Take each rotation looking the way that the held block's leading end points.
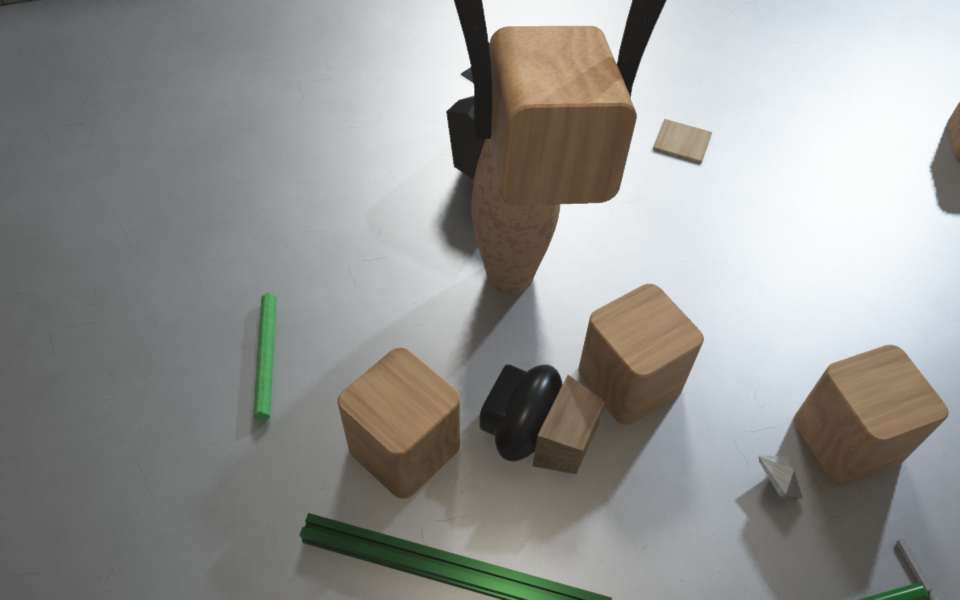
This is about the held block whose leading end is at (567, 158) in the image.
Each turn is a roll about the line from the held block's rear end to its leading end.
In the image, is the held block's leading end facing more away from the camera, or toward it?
toward
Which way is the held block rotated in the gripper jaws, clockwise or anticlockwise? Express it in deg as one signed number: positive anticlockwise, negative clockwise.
3
